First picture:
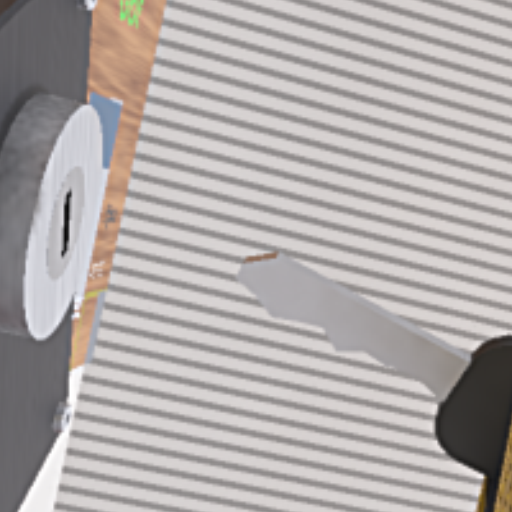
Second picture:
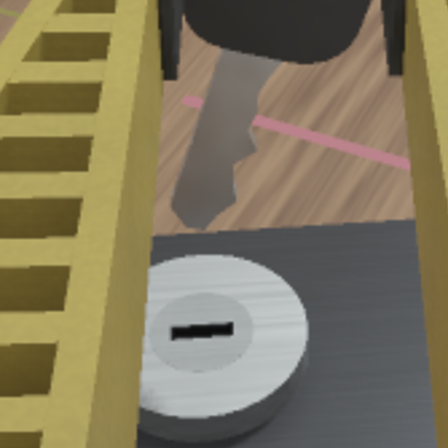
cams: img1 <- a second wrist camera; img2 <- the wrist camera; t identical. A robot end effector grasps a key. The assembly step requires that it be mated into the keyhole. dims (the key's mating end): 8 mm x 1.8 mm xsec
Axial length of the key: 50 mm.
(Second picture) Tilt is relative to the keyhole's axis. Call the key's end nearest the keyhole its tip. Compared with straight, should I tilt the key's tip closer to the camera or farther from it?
Closer to the camera.
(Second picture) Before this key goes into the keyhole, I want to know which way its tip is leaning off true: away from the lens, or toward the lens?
Away from the lens
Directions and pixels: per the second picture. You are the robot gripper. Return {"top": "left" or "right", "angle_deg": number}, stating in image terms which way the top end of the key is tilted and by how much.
{"top": "right", "angle_deg": 16}
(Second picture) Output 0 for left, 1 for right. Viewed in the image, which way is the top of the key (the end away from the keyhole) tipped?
1
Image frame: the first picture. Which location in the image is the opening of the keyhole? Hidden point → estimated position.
[66, 223]
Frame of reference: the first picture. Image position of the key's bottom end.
[240, 267]
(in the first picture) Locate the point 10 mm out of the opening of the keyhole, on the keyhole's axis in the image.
[153, 244]
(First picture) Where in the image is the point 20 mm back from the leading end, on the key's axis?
[387, 344]
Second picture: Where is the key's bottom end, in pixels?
[195, 223]
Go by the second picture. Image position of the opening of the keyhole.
[201, 331]
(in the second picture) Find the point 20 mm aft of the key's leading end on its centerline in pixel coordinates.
[236, 110]
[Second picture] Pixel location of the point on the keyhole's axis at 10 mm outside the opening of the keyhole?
[198, 279]
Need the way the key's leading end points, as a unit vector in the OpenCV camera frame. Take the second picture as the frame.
[-0.32, 0.78, 0.54]
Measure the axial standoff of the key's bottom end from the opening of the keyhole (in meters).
0.0203
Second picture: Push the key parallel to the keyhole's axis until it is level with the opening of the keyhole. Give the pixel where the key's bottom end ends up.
[201, 333]
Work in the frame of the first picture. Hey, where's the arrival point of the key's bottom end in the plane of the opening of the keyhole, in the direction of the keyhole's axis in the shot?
[65, 224]
